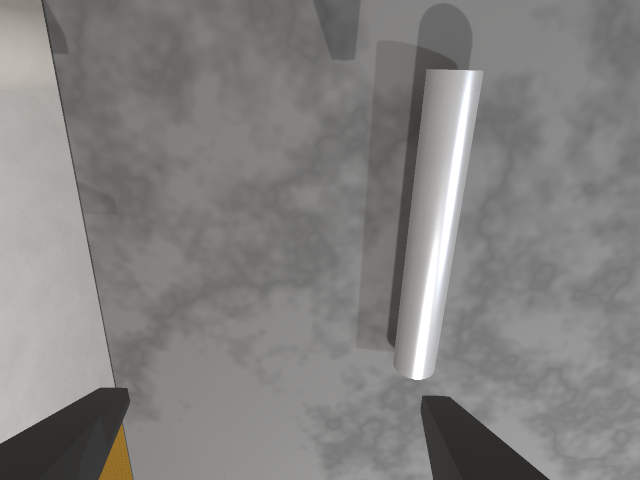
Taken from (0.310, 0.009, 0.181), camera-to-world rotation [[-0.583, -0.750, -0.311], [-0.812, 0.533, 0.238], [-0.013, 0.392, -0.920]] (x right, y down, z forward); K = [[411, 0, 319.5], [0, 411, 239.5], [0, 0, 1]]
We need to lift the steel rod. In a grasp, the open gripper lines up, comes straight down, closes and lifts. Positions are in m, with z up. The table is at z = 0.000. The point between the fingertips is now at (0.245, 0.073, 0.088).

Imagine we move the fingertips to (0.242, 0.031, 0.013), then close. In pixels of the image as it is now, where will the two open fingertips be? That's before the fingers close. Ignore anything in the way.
(275, 230) and (471, 234)

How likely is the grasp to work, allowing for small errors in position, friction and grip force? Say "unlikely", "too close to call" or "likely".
too close to call

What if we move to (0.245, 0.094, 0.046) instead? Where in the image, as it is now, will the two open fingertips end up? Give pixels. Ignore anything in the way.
(138, 340) and (354, 345)

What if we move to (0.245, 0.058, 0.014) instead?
(225, 257) and (416, 262)

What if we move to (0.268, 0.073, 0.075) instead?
(93, 314) and (373, 321)

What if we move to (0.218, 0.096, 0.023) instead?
(196, 350) and (377, 354)
